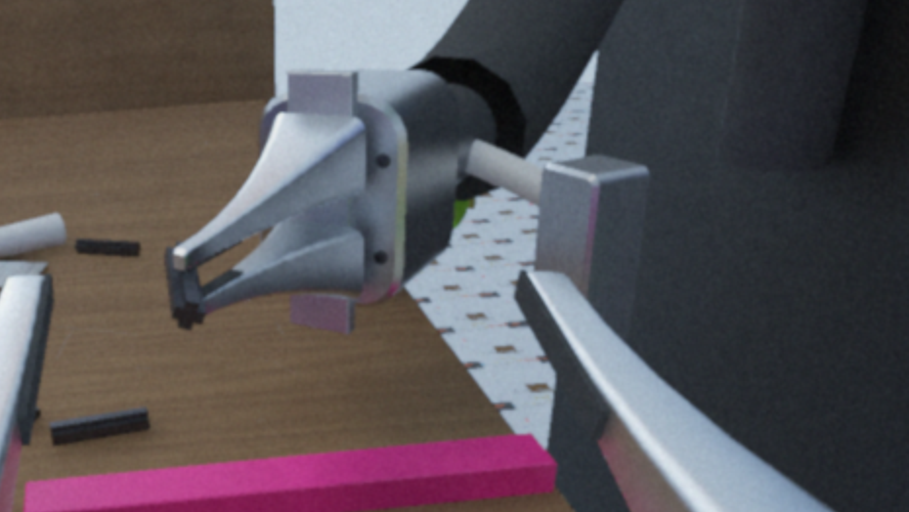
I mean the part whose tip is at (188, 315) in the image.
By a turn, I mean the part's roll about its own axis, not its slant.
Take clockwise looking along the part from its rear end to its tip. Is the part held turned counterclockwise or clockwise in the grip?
counterclockwise
